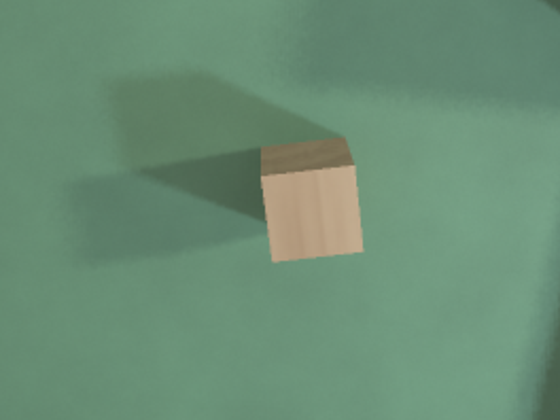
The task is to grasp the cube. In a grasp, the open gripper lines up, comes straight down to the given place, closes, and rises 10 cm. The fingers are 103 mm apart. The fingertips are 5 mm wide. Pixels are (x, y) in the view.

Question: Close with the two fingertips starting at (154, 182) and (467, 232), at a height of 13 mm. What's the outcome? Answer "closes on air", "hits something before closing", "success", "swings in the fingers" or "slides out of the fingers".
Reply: success
